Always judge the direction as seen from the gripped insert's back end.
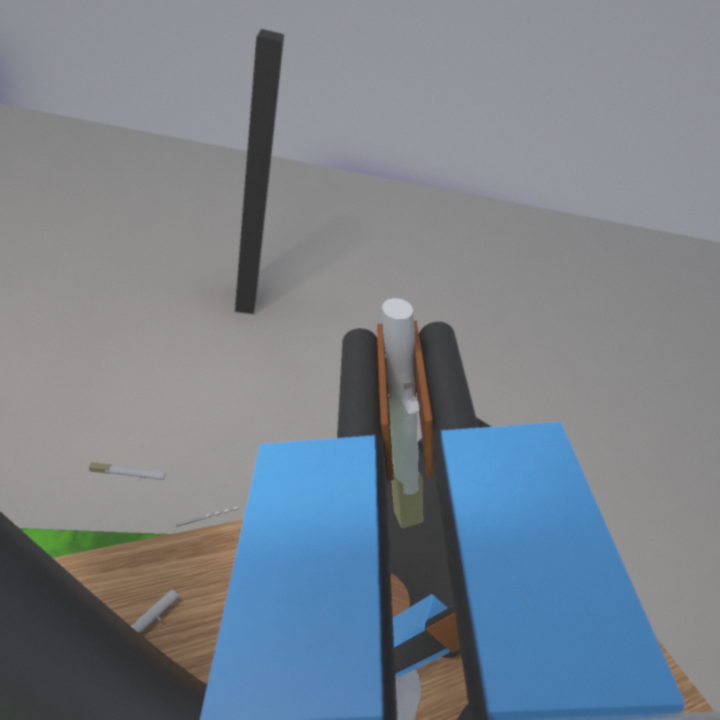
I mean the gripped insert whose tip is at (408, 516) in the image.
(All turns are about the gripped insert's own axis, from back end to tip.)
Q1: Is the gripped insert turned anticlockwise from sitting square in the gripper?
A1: yes
